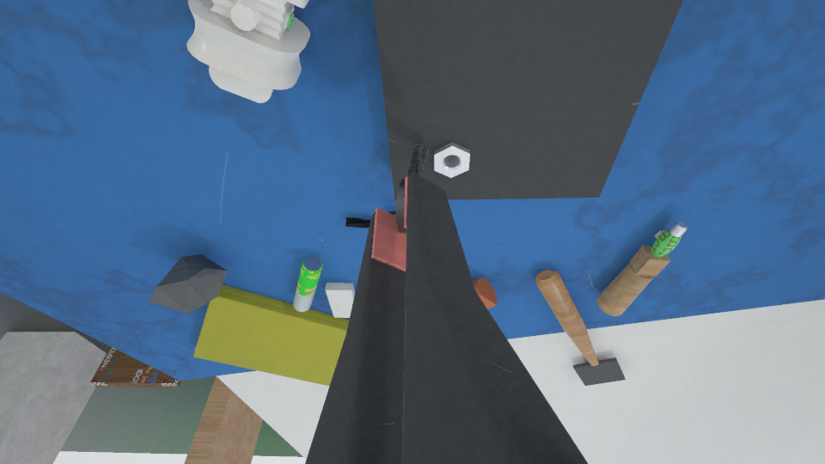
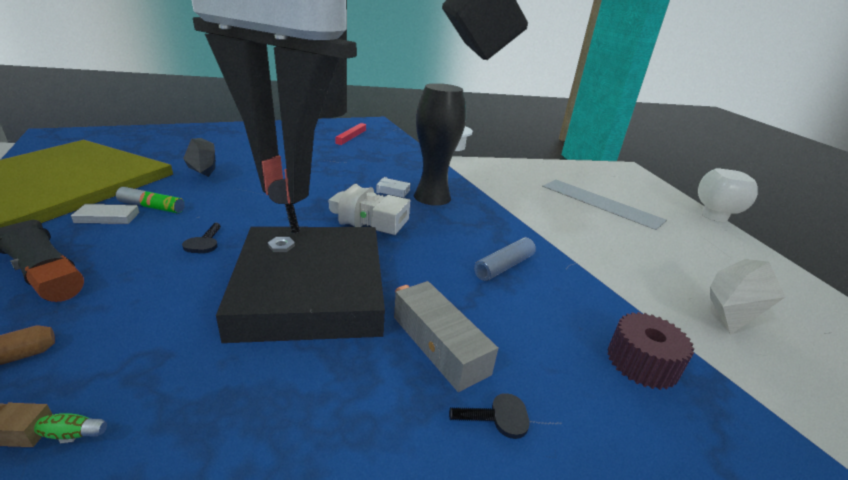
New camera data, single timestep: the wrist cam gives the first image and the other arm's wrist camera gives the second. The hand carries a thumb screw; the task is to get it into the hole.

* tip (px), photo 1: (421, 148)
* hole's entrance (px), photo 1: (451, 162)
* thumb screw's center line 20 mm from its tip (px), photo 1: (409, 196)
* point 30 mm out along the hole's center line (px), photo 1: (456, 226)
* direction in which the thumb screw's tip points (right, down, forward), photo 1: [0.21, -0.83, 0.51]
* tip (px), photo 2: (295, 232)
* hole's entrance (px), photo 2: (281, 242)
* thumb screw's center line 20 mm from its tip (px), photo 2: (287, 198)
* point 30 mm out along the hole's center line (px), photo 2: (276, 192)
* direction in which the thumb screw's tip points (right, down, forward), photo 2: [0.12, 0.92, 0.36]
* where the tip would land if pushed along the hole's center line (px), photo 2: (295, 233)
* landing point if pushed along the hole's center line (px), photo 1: (421, 147)
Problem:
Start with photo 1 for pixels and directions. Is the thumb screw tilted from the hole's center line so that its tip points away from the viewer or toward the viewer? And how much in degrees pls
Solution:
10 degrees toward
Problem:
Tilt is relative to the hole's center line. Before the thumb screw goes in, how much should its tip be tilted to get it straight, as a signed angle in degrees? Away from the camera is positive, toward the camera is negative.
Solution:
+10°
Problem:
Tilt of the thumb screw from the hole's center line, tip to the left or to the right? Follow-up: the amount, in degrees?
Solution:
11 degrees right
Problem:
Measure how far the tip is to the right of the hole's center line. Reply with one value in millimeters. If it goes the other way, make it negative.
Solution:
-10
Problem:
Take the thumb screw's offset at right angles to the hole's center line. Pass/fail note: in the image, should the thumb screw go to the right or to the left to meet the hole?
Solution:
To the right
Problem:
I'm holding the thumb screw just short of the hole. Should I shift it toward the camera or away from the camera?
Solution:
I should shift it away from the camera.
